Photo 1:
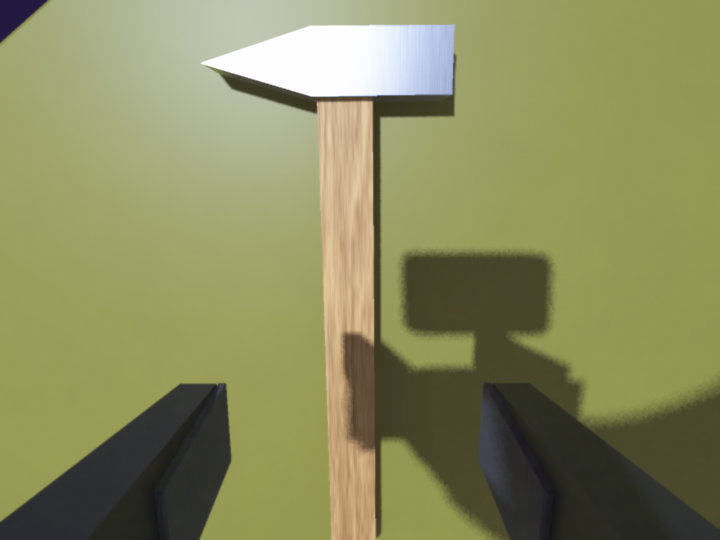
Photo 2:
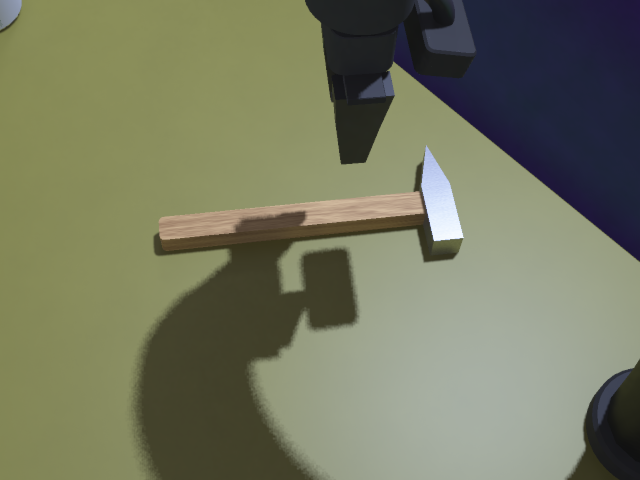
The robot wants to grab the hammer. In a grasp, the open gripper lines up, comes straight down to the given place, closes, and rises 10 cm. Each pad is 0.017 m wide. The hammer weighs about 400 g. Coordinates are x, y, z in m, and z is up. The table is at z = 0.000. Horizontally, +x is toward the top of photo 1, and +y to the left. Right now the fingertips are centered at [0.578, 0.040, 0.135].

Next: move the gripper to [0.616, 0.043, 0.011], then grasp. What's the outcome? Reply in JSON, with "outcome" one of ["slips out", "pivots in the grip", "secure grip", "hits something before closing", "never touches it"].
{"outcome": "secure grip"}
